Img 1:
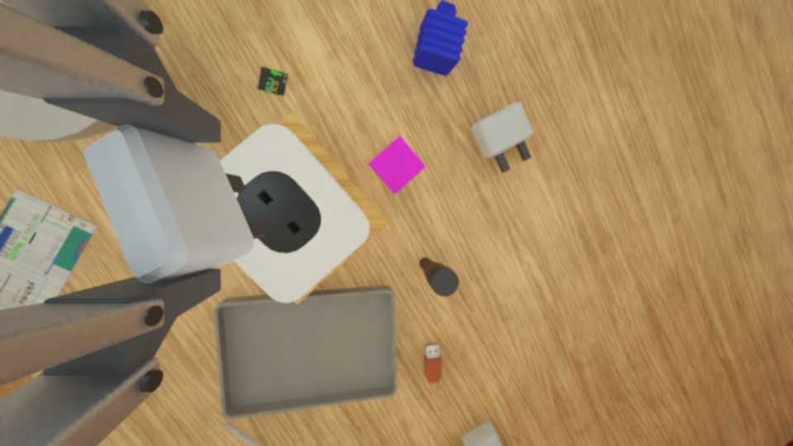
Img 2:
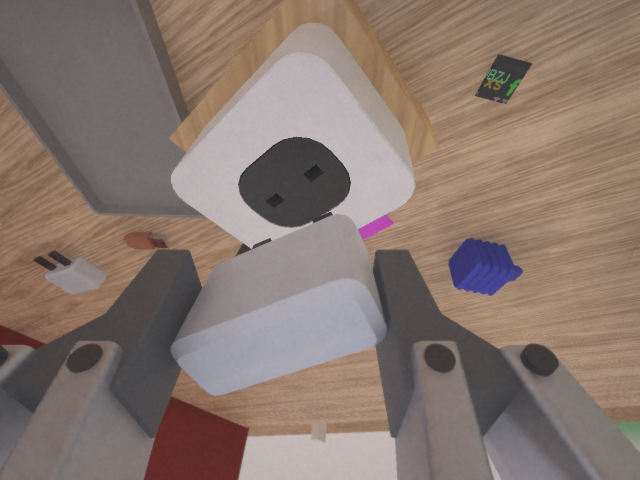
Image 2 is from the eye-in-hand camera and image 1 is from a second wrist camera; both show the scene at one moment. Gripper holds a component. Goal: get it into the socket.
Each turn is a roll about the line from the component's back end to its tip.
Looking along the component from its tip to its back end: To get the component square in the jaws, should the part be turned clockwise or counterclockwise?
counterclockwise
